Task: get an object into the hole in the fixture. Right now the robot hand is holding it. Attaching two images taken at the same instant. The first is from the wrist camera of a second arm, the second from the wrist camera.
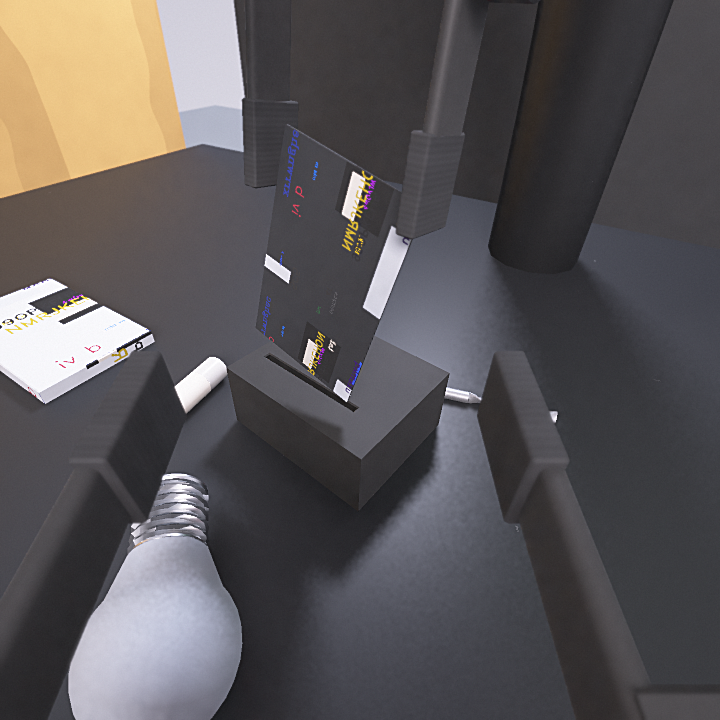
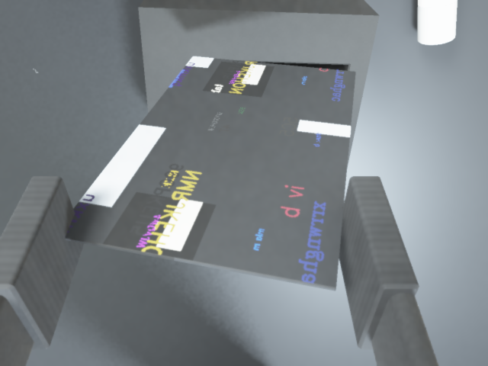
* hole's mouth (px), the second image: [271, 66]

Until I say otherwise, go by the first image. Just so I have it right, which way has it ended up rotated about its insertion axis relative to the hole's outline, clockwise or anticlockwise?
Anticlockwise

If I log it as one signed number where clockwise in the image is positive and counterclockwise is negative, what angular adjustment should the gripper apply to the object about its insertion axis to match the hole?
2°
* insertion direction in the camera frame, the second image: [0.00, -0.58, 0.82]
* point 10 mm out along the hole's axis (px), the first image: [307, 363]

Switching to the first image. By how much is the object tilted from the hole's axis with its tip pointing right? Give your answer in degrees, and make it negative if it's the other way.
-13

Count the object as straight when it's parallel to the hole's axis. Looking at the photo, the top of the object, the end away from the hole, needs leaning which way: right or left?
left

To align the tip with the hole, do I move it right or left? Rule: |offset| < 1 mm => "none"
right

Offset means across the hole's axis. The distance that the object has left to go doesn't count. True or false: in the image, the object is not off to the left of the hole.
False
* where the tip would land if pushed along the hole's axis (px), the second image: [269, 50]
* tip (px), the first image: [299, 363]
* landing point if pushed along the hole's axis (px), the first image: [301, 388]
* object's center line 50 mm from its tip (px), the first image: [325, 265]
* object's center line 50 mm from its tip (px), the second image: [234, 150]

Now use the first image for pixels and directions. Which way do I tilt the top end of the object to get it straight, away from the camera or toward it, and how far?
Away from the camera, 7 degrees

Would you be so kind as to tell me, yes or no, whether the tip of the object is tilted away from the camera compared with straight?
Yes
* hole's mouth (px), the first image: [308, 380]

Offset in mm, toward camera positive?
5.0 mm
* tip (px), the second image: [271, 64]
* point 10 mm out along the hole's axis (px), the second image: [273, 76]
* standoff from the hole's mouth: 14.5 mm
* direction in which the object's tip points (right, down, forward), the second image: [0.24, -0.62, 0.75]
